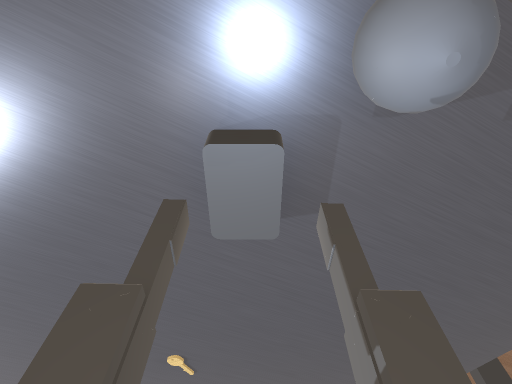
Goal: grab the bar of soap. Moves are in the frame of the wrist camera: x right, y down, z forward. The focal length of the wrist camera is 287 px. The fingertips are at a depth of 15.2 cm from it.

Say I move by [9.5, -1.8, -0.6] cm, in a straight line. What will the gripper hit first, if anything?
Nothing

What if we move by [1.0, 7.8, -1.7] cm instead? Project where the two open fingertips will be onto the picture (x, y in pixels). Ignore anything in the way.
[201, 379] and [347, 382]

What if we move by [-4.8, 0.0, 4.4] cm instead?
[133, 207] and [234, 209]
